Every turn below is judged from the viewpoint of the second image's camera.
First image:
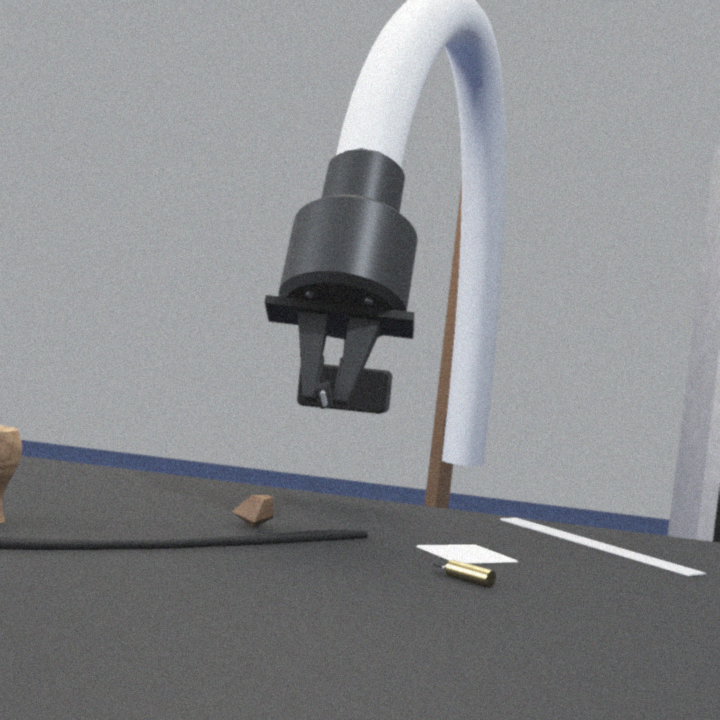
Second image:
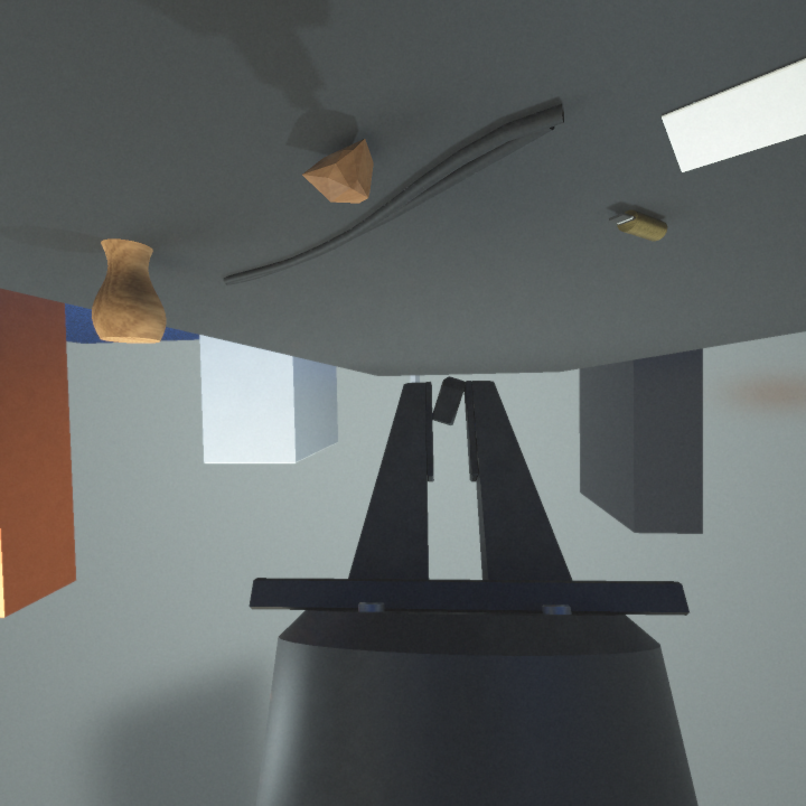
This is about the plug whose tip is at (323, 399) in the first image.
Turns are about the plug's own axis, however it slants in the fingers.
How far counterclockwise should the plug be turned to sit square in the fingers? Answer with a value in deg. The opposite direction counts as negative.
18
